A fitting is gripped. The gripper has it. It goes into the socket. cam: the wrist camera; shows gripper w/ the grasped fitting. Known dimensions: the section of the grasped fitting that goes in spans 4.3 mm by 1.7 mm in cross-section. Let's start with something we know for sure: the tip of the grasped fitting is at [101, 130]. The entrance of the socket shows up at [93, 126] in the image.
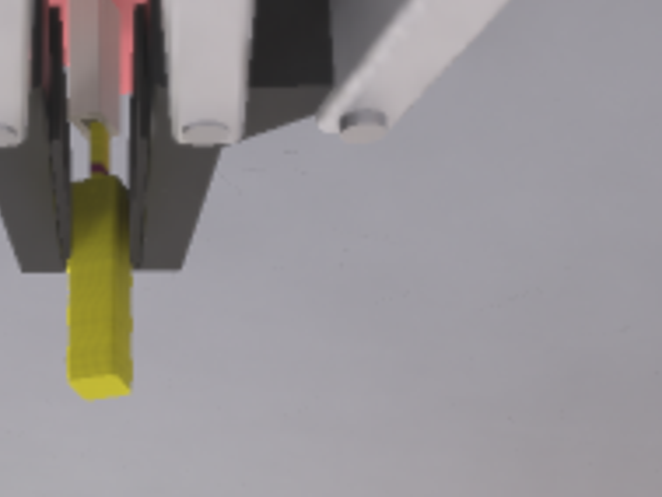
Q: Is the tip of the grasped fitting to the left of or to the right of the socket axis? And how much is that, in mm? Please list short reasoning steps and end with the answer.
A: Leading end at [101, 130], socket at [93, 126]
Gap along the axis ≈ 0.4 mm
Pushed straight in, it lands at [101, 127]
Its miss has a component of 7.1 px right
Scale that way ≈ 7.19 px/mm
Offset = 7.1 / 7.19 = 1.0 mm
Answer: Right, 1.0 mm

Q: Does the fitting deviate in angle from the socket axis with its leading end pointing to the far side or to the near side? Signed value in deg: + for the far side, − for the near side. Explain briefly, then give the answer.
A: If it were straight, the fitting would be seen about 63° from end-on
It's seen about 55° from end-on
Its rear end leans 63 - 55 = 8° to the near side, so its leading end points to the far side
Answer: 8

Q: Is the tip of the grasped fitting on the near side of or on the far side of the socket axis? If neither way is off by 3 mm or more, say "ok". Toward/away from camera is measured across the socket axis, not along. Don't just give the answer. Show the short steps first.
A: Leading end at [101, 130], socket at [93, 126]
Gap along the axis ≈ 0.4 mm
Pushed straight in, it lands at [101, 127]
Its miss has a component of 1.4 px to the far side
Scale that way ≈ 3.35 px/mm
Offset = 1.4 / 3.35 = 0.4 mm
Answer: ok
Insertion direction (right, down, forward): [0.00, -0.96, 0.29]
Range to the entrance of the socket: 17.7 cm
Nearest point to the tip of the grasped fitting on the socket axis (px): [93, 128]
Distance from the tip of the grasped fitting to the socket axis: 1.1 mm
